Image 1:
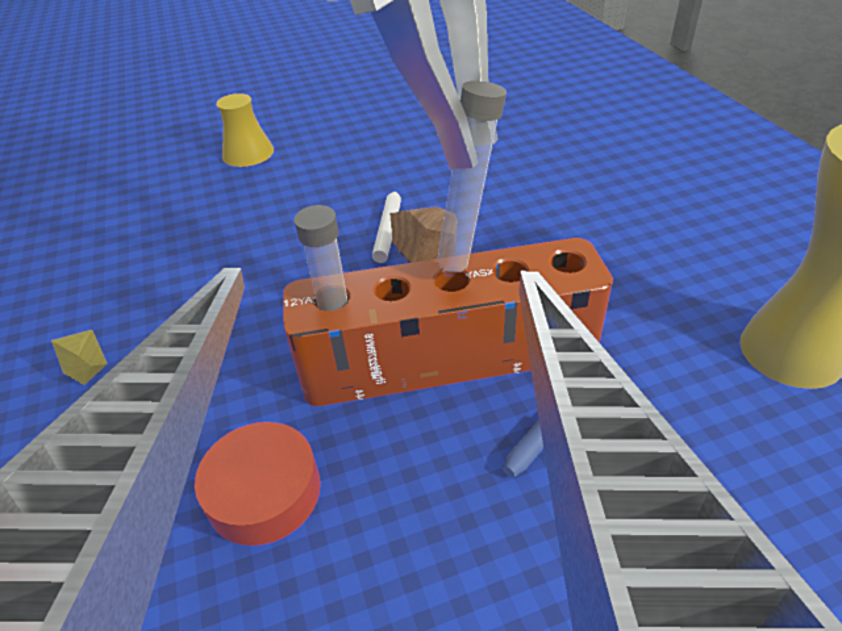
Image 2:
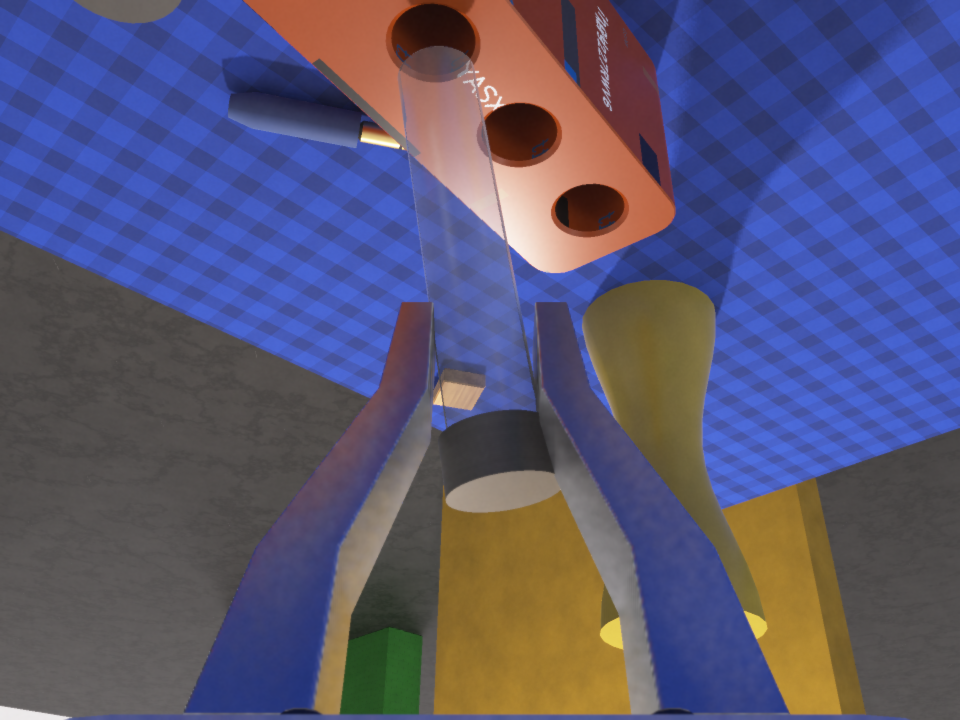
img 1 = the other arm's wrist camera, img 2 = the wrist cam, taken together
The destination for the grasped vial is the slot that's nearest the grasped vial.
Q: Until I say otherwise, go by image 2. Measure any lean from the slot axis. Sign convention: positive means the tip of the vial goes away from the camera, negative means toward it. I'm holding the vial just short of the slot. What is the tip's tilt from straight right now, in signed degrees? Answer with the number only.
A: -6
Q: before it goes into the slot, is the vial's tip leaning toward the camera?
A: yes
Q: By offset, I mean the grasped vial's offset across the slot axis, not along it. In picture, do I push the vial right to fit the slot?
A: No
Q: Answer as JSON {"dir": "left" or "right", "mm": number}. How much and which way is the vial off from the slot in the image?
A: {"dir": "right", "mm": 0.9}
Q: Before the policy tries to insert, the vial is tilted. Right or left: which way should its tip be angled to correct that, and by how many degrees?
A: Right, 10 degrees
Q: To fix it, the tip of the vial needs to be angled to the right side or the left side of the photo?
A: It needs to be angled to the right side.
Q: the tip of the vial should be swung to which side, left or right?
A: right
